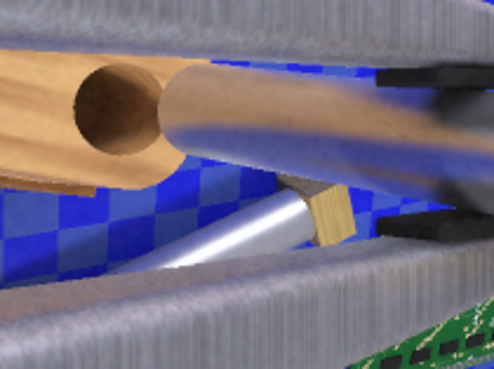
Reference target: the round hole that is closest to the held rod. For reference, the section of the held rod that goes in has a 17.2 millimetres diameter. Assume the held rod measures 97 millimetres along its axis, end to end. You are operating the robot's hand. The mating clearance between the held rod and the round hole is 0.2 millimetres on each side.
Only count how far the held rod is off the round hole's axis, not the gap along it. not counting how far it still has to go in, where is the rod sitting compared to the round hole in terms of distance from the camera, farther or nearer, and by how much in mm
farther, 4.3 mm

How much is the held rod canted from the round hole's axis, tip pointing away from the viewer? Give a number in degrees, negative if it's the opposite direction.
0.0

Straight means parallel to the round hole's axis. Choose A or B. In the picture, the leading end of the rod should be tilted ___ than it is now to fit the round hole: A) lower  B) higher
A

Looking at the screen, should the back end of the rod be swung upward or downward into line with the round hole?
upward

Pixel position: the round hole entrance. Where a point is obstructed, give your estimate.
x=122, y=109

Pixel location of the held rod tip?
x=197, y=109

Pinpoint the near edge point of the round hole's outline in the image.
x=73, y=109

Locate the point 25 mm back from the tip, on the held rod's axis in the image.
x=282, y=121

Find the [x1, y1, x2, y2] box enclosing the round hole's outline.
[73, 63, 167, 155]

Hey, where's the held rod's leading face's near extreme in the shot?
x=162, y=109

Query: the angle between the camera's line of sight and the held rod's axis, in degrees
31.7

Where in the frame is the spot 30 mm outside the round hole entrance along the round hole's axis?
x=215, y=109

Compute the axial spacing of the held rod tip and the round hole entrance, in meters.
0.0177

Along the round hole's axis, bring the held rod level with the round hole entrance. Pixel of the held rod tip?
x=145, y=109
